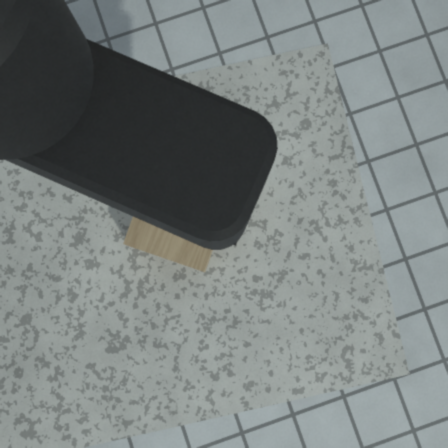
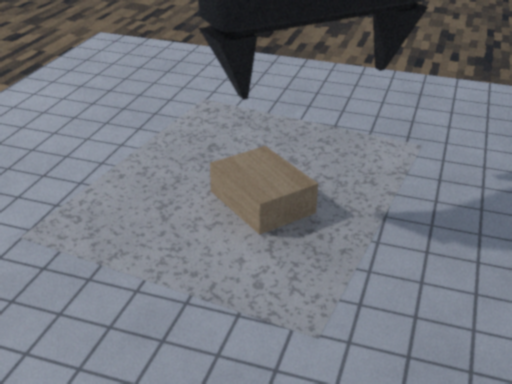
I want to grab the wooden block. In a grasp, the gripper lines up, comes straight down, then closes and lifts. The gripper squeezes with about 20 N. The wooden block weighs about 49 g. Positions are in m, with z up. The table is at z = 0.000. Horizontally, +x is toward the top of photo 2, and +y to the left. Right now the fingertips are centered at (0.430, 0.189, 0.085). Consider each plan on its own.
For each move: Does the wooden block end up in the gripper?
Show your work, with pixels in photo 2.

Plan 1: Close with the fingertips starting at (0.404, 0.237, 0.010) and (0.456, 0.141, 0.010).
Open fingertips: (245, 193) and (366, 159)
Their height above the table: 0.010 m
Way in: a finger hits the wooden block at (247, 178).
Answer: No.

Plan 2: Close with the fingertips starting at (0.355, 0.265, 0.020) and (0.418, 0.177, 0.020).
Open fingertips: (200, 220) and (327, 172)
Their height above the table: 0.020 m
Way in: clear.
The fingers overlap it by 0.005 m from their tips.
Width at the pads: 0.050 m
Once gripped, the pads press on it about 5° from head-on.
Weight: about 49 g
Center of mass: (262, 187), 0.020 m horizontally from the middle of where it's gripped
The pads can hold that.
Answer: Yes.

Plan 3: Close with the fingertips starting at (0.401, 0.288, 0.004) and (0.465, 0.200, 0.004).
Open fingertips: (174, 202) and (292, 160)
Their height above the table: 0.004 m
Way in: clear.
The fingers overlap it by 0.021 m from their tips.
Width at the pads: 0.049 m
Once gripped, the pads press on it head-on.
Weight: about 49 g
Center of mass: (262, 187), 0.032 m horizontally from the middle of where it's gripped
The pads can hold that.
Answer: Yes.

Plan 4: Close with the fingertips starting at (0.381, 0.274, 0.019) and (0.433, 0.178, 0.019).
Open fingertips: (190, 200) and (323, 164)
Their height above the table: 0.019 m
Way in: clear.
The fingers overlap it by 0.006 m from their tips.
Width at the pads: 0.049 m
Once gripped, the pads press on it about 5° from head-on.
Weight: about 49 g
Center of mass: (262, 187), 0.001 m horizontally from the middle of where it's gripped
The pads can hold that.
Answer: Yes.

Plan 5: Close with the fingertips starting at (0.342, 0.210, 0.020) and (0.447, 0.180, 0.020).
Open fingertips: (287, 234) and (319, 154)
Their height above the table: 0.020 m
Way in: clear.
The fingers overlap it by 0.005 m from their tips.
They meet a corner or a slope.
That's too steep for friction to hold.
Answer: No.
